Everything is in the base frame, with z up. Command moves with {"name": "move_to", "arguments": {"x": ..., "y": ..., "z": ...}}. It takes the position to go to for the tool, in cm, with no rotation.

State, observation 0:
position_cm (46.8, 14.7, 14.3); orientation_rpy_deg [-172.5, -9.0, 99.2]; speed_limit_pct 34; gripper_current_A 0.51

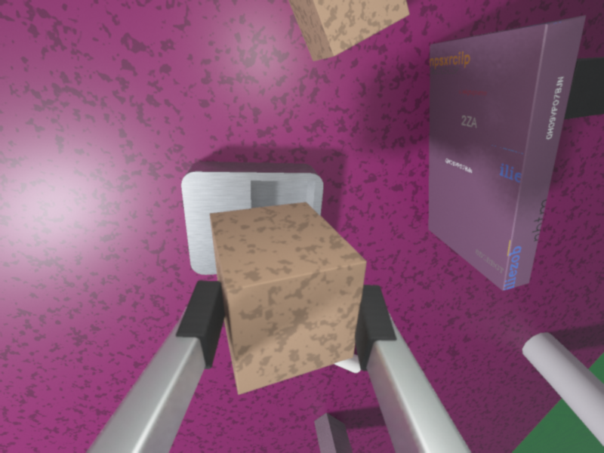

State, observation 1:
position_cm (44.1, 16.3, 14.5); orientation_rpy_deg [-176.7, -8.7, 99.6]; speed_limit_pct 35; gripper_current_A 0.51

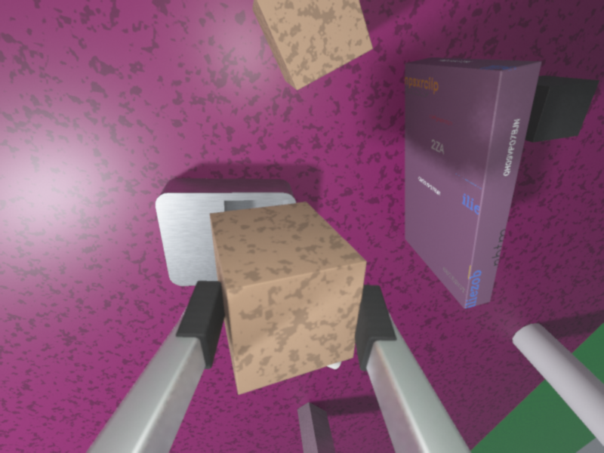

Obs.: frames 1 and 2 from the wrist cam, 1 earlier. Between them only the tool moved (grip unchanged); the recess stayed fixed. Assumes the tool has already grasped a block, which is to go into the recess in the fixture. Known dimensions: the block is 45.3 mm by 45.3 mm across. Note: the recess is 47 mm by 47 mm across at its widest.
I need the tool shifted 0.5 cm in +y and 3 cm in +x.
{"name": "move_to", "arguments": {"x": 47.1, "y": 16.8, "z": 14.5}}
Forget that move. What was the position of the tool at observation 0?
(46.8, 14.7, 14.3)
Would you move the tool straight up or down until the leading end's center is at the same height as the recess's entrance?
{"name": "move_to", "arguments": {"x": 44.1, "y": 16.3, "z": 6.6}}
